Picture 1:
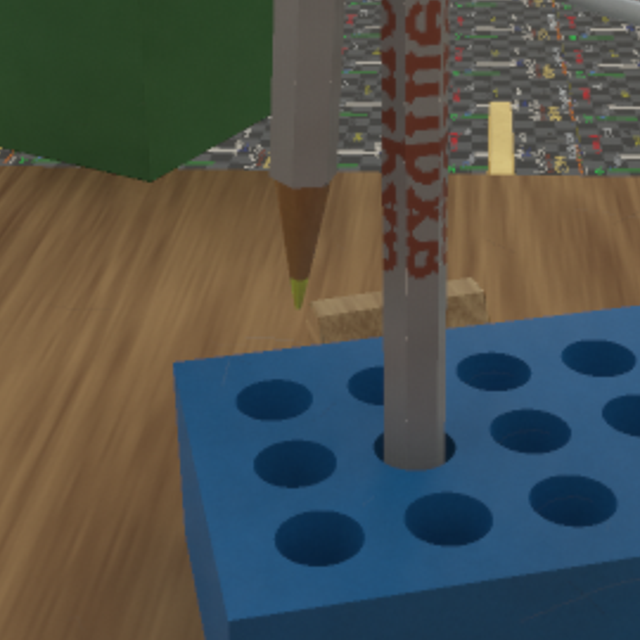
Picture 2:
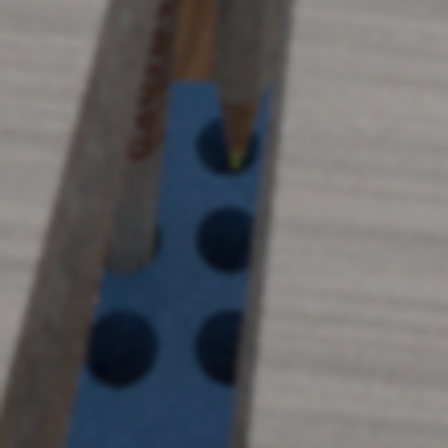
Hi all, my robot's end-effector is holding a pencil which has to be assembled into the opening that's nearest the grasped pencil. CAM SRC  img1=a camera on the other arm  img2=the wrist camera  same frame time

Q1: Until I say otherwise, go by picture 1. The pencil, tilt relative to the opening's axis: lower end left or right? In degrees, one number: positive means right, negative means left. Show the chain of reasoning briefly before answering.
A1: Lower end at (298, 308)
30 mm back along its center line: (307, 52)
If it were straight, that would be at (289, 47)
The difference has a component of 18.2 px right
At about 9.82 px/mm, that's 18.2 / 9.82 = 1.9 mm
Its upper end leans asin(1.9 / 30) = 4° that way, so its lower end points left
Answer: -4

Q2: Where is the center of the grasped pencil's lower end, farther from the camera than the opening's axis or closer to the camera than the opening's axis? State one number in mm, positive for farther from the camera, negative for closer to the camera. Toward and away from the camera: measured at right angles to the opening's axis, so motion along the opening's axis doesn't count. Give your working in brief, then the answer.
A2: Picture 1: lower end at (298, 308), opening at (295, 463)
Picture 2: lower end at (235, 166), opening at (229, 239)
Let g be the gap along the axis, d the offset away from picture 1's camera, and s the offset to the right in picture 1
s ≈ 0.9 mm
In picture 1 it looks 16.7 mm out along the axis: 0.83 g + 0.56 d = 16.7
In picture 2 it looks 8.4 mm out along the axis: 0.5 g - 0.87 d - 0.02 s = 8.4
Solving: g = 19.2 mm, d = 1.4 mm
Answer: +1.4
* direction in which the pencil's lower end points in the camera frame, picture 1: [-0.04, 0.91, 0.42]
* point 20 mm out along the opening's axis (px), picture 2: (244, 154)
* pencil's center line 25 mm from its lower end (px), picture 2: (244, 32)
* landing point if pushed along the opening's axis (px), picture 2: (221, 248)
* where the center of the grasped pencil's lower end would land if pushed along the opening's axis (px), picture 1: (303, 456)
